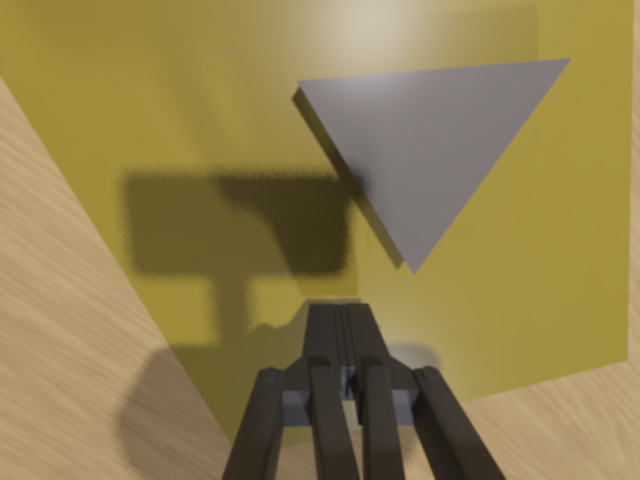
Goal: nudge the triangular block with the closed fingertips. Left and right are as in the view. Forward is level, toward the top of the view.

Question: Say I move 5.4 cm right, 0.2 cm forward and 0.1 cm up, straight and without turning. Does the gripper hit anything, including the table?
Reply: No

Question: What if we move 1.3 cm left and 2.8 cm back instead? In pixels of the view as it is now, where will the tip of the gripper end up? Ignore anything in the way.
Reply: (307, 371)

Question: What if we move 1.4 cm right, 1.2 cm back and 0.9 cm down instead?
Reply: (366, 329)

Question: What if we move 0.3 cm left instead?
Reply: (332, 317)

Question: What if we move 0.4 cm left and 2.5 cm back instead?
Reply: (329, 365)

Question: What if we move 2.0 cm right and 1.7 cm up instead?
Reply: (397, 343)

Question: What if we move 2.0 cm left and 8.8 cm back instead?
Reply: (296, 464)

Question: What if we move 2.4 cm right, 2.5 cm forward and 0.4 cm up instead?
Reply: (405, 264)
